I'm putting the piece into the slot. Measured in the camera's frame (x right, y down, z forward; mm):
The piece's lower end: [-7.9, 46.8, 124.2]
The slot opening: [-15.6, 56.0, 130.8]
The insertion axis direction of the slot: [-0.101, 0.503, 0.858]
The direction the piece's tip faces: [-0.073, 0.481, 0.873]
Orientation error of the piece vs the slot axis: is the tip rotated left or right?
Right

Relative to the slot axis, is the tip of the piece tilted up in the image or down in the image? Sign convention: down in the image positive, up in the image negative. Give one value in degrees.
-1

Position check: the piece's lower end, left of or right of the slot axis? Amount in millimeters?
Right, 7 mm

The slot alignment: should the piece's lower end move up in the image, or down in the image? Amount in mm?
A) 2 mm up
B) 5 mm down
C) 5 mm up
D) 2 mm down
B
